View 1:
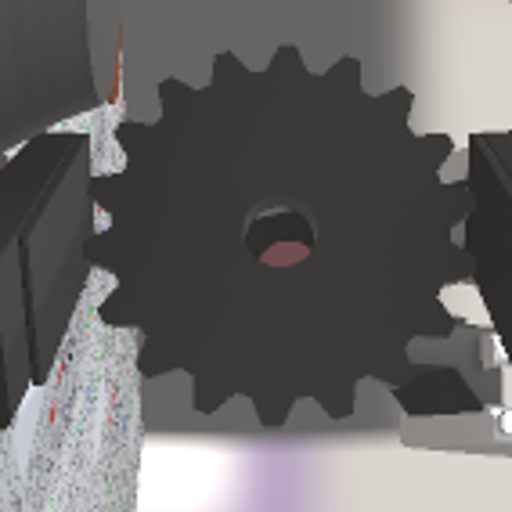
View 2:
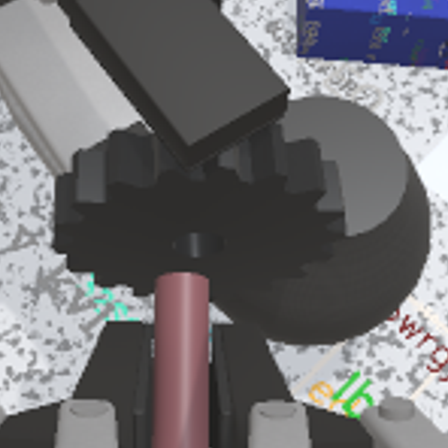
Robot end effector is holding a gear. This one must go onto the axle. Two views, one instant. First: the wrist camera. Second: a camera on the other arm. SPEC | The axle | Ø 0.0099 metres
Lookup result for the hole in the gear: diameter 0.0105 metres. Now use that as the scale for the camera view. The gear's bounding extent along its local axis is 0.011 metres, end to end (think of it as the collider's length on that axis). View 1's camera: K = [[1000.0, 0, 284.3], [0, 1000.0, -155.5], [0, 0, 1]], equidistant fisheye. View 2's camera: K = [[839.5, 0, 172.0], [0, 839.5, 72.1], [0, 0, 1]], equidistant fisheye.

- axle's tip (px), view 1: (289, 270)
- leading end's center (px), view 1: (279, 241)
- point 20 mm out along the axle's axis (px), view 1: (302, 249)
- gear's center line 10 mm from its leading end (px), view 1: (280, 231)
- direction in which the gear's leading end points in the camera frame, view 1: [-0.01, 0.51, 0.86]
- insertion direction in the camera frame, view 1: [-0.09, 0.55, 0.83]
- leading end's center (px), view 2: (200, 244)
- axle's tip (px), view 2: (182, 281)
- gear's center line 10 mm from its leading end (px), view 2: (197, 199)
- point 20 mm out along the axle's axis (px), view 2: (183, 184)
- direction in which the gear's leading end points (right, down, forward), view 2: [0.03, 0.79, -0.62]
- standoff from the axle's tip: 8 mm
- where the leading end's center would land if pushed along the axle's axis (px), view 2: (200, 285)
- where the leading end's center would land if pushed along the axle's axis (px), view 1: (275, 250)
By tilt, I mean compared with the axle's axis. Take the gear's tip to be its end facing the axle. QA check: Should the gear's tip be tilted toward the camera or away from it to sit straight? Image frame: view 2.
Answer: The tip should be tilted 4.6° away from the camera.
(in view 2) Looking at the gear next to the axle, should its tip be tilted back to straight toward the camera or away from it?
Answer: Its tip should be tilted back away from the camera.
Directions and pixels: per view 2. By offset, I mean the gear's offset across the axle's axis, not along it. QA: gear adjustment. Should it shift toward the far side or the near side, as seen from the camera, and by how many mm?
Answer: Near side, 2 mm
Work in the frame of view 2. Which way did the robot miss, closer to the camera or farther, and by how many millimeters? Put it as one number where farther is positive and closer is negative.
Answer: +2 mm
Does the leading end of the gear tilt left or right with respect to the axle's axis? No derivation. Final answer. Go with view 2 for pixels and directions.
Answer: right
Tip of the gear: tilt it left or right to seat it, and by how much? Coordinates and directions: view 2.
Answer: Left by 2.4°
